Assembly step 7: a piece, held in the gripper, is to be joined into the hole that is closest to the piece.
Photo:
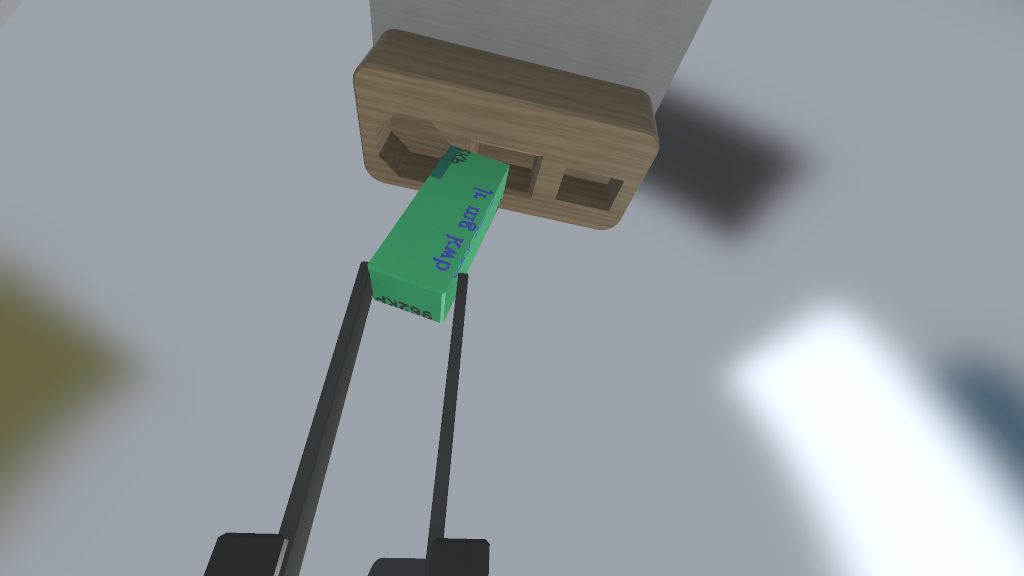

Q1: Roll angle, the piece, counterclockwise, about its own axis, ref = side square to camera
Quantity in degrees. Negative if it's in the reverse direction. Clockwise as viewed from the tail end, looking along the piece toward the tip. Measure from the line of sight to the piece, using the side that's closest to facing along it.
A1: 18
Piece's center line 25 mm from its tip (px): x=460, y=204
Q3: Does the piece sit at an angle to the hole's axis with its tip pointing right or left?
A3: Right
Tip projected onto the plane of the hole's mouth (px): x=479, y=169
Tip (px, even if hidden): x=478, y=172
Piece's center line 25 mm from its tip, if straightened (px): x=469, y=206
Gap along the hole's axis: 2.4 mm
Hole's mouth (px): x=502, y=170
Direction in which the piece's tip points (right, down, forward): [0.28, -0.75, 0.61]
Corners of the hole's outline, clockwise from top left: x=474, y=144, x=538, y=158, x=528, y=195, x=470, y=182
